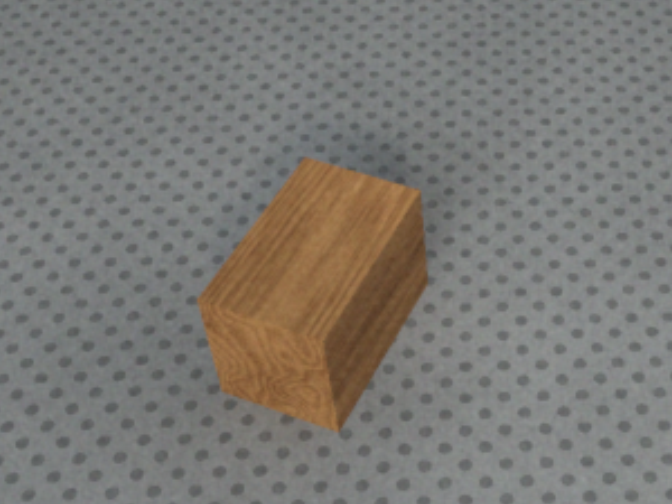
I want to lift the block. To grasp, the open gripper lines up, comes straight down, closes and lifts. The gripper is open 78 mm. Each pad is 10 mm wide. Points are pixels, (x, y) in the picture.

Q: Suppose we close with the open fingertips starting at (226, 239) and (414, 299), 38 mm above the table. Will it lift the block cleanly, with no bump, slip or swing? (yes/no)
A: yes
